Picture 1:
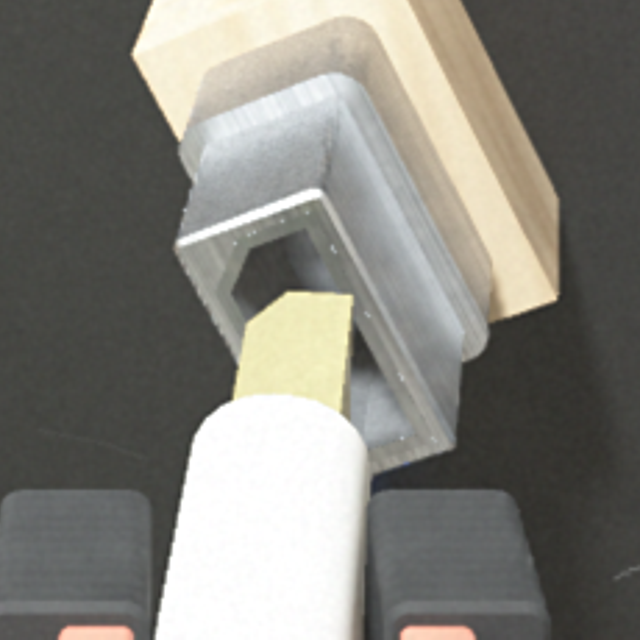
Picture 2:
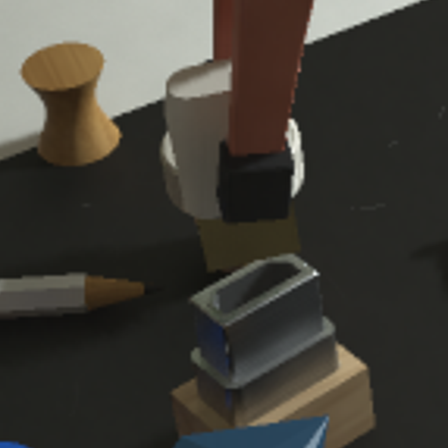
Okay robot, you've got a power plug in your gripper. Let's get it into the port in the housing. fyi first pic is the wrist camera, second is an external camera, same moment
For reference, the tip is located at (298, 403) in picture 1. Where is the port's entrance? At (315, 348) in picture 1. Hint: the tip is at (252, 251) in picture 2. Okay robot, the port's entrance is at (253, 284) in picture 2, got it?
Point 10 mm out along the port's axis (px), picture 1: (302, 422)
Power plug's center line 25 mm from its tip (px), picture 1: (268, 629)
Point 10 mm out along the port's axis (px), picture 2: (247, 248)
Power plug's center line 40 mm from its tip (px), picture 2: (223, 102)
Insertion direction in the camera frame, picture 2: [0.02, 0.79, 0.61]
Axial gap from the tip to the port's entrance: 8.9 mm
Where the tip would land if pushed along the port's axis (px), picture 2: (257, 282)
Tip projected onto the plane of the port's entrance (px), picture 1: (310, 339)
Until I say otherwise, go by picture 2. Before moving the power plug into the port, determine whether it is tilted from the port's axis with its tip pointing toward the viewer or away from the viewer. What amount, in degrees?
Away, 2°
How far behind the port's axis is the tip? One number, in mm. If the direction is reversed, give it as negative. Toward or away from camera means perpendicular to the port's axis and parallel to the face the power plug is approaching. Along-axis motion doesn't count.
0.4
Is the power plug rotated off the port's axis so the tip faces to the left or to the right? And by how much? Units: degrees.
Right, 1°
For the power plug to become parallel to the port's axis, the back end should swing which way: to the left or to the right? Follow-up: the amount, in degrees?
Right, 1°
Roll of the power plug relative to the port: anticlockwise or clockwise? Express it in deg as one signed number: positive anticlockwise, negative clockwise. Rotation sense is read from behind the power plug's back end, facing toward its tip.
-26
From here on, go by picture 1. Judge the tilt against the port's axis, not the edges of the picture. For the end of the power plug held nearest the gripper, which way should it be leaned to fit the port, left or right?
left
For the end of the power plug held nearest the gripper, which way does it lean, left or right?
right
